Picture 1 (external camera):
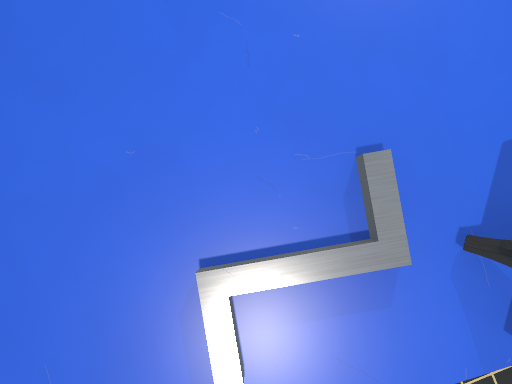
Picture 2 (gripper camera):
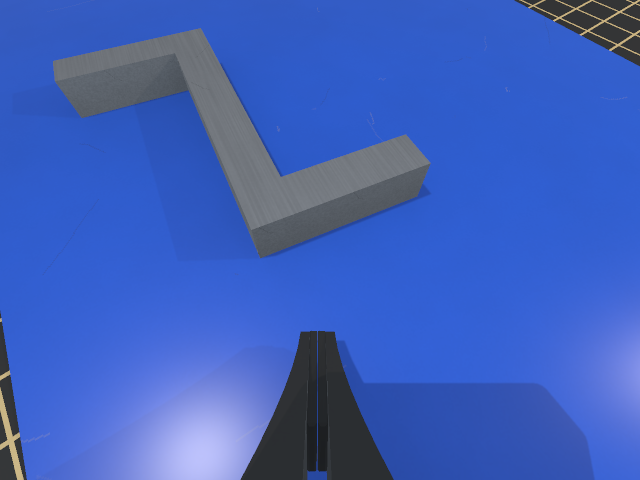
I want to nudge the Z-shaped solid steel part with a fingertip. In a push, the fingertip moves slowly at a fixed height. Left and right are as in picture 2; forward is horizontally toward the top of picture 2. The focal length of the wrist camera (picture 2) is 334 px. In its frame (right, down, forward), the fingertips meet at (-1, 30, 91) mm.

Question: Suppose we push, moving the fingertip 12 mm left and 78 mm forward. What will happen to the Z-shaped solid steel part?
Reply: It slides, and turns counterclockwise by about 15° (seen from above).
